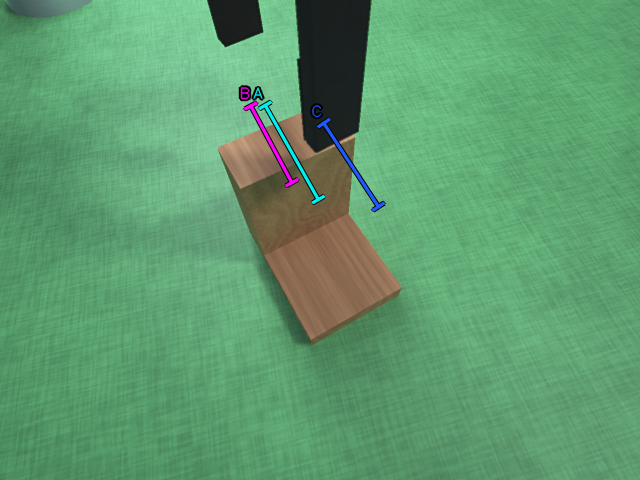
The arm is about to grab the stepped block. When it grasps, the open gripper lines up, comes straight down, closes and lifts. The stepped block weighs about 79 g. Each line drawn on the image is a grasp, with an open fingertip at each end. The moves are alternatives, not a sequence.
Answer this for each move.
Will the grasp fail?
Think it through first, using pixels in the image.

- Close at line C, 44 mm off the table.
Open fingertips: [323, 123] and [378, 206]
Way in: clear.
The fingers overlap it by 29 mm from their tips.
Width at the pads: 24 mm
Once gripped, the pads press on it head-on.
Weight: about 79 g
Center of mass: [303, 215], 28 mm horizontally from the middle of where it's gripped
The pads can hold that.
Answer: No.

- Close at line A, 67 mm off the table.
Open fingertips: [265, 105] and [318, 199]
Way in: clear.
The fingers overlap it by 6 mm from their tips.
Width at the pads: 26 mm
Once gripped, the pads press on it head-on.
Weight: about 79 g
Center of mass: [303, 215], 10 mm horizontally from the middle of where it's gripped
The pads can hold that.
Answer: No.
